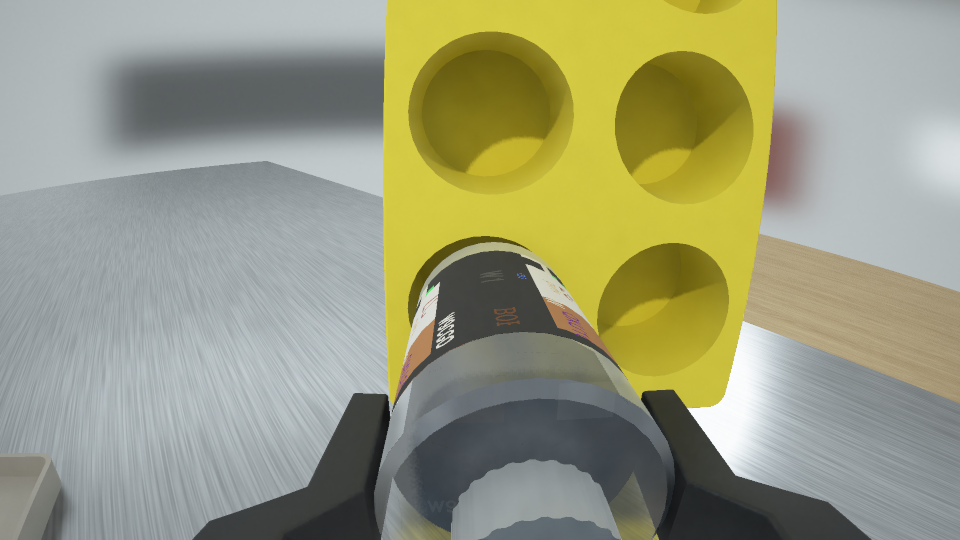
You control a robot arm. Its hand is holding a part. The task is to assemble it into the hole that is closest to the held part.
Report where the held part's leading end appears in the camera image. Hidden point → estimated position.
(492, 314)
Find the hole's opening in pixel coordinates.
(484, 310)
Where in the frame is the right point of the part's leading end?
(559, 307)
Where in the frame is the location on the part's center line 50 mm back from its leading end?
(506, 390)
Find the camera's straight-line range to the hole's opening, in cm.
16.3 cm
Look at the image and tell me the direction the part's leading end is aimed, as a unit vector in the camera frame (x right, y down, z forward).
[-0.04, -0.25, 0.97]
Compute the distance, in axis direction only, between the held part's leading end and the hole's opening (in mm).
3 mm
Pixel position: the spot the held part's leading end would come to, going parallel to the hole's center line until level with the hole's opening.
(492, 310)
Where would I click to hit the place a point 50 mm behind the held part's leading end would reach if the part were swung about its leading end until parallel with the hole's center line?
(502, 400)
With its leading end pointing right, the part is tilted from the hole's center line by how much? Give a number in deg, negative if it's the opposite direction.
-1.2
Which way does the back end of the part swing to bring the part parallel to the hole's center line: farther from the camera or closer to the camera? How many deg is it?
Farther, 2.7 deg
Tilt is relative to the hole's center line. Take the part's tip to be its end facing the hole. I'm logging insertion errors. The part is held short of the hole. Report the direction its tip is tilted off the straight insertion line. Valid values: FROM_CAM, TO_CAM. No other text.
FROM_CAM
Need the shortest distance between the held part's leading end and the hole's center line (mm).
2 mm
